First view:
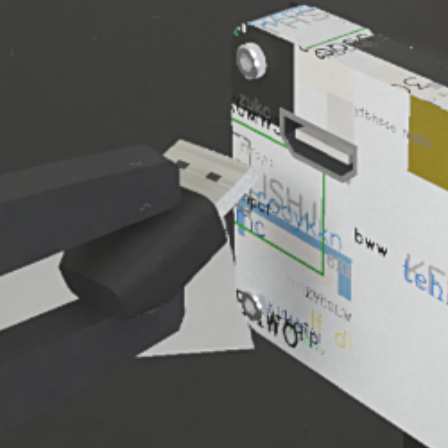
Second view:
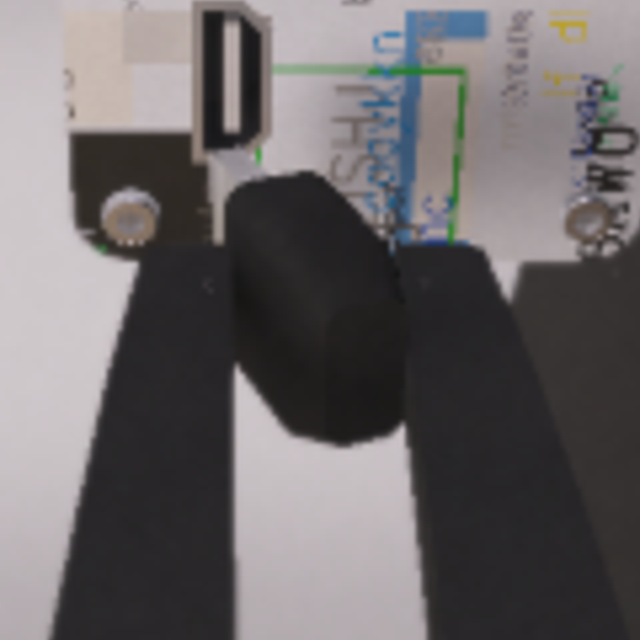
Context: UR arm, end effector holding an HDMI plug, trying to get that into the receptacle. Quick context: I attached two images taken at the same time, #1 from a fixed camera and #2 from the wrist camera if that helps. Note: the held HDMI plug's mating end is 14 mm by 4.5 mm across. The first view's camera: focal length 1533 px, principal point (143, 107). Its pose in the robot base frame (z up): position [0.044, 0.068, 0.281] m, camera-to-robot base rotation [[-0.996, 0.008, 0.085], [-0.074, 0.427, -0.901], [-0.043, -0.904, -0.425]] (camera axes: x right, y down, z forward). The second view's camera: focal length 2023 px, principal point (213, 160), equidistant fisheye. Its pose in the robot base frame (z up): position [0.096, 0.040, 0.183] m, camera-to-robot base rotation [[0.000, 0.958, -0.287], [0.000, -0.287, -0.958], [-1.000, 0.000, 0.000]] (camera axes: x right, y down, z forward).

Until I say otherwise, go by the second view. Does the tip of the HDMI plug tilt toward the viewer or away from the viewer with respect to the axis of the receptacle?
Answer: Away
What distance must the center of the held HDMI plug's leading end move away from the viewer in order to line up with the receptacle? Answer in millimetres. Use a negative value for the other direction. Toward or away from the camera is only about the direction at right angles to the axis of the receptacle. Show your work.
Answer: The second view: tip at (236, 222), receptacle at (232, 83)
The first view: tip at (220, 163), receptacle at (317, 148)
Let g be the gap along the axis, d the offset away from the second view's camera, and s the offset to the right in the second view
s ≈ 0.2 mm
In the second view it looks 11.7 mm out along the axis: 0.52 g + 0.86 d = 11.7
In the first view it looks 13.4 mm out along the axis: 0.8 g + 0.5 d + 0.33 s = 13.4
Solving: g = 13.1 mm, d = 5.7 mm
Answer: -5.7
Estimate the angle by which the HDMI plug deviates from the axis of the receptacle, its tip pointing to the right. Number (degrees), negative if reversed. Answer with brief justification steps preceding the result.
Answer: Tip at (236, 222)
20 mm back along its center line: (328, 329)
If it were straight, that would be at (239, 372)
The difference has a component of 89.3 px to the right
At about 13.13 px/mm, that's 89.3 / 13.13 = 6.8 mm
Its tail end leans asin(6.8 / 20) = 20° that way, so its tip points to the left
Answer: -20
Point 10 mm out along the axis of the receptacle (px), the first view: (263, 169)
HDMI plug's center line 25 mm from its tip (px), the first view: (104, 280)
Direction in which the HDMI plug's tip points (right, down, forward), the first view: [0.65, -0.62, 0.45]
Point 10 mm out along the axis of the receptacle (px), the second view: (233, 144)
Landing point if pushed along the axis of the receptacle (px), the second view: (235, 139)
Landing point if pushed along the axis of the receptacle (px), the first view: (290, 136)
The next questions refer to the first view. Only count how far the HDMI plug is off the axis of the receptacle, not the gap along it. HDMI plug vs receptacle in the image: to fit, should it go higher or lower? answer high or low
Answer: low
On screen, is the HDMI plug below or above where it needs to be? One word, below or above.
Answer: above
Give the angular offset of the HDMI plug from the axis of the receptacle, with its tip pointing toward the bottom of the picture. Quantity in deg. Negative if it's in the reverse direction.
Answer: -21
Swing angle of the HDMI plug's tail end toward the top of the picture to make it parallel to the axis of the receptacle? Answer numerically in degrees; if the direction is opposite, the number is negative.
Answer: 21
